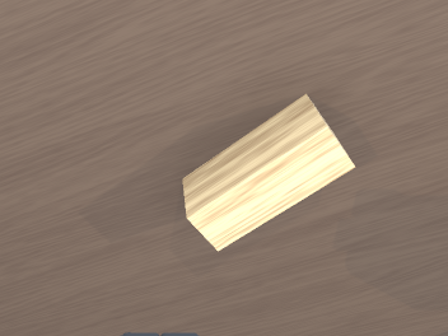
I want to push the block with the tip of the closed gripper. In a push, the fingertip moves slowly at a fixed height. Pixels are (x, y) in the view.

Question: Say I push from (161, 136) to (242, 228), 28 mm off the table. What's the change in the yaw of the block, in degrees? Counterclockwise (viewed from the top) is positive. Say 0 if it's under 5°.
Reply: 50
